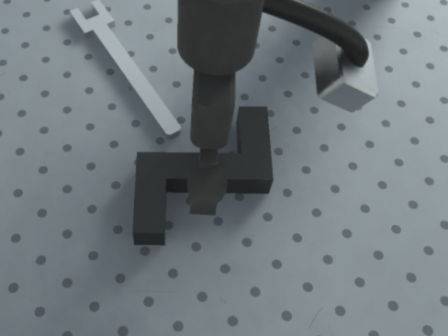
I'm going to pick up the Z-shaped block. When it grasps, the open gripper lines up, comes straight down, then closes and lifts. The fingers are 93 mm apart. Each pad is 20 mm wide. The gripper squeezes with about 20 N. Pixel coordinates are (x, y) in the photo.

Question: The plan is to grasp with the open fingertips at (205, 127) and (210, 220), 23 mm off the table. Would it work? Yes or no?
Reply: Yes
